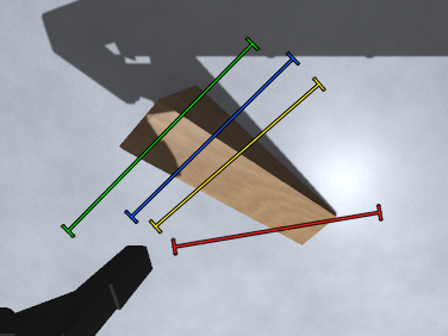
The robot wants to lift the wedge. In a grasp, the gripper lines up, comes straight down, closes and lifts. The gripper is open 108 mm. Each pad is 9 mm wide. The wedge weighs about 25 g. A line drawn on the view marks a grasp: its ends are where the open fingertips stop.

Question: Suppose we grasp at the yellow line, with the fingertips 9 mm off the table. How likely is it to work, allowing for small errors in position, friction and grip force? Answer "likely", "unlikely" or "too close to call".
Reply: likely
